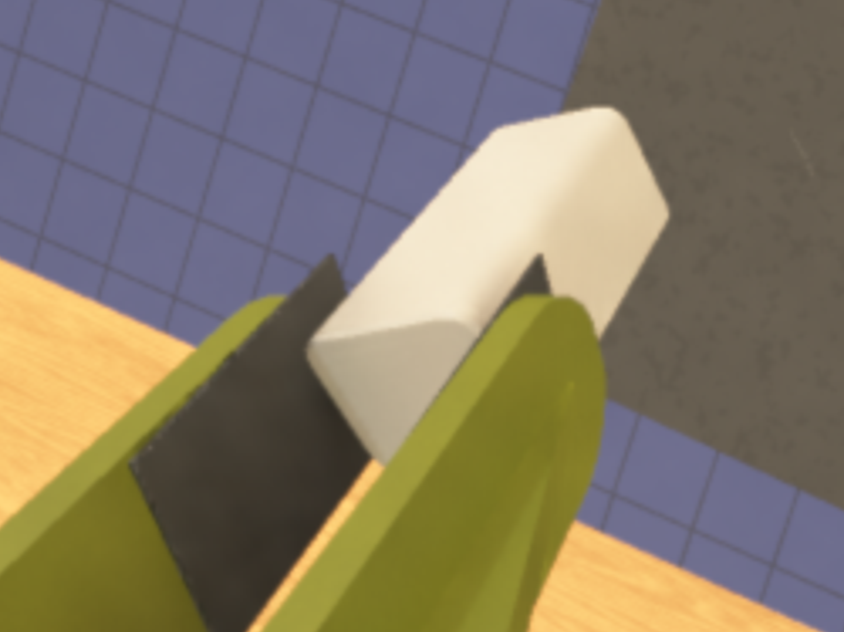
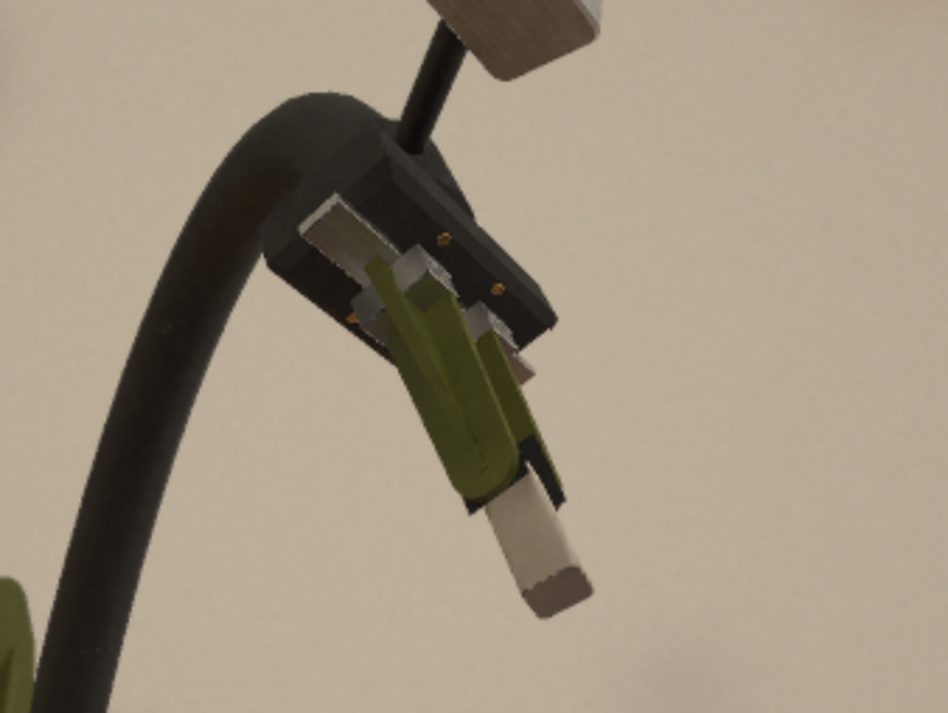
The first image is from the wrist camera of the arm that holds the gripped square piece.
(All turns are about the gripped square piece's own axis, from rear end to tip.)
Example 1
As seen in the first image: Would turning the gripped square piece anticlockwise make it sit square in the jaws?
No
